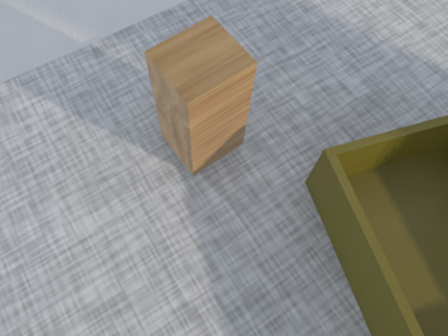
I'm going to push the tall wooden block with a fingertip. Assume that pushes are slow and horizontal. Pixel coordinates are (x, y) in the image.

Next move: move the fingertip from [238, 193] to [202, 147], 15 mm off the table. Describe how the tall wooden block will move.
It slides, and turns clockwise by about 25° (seen from above).
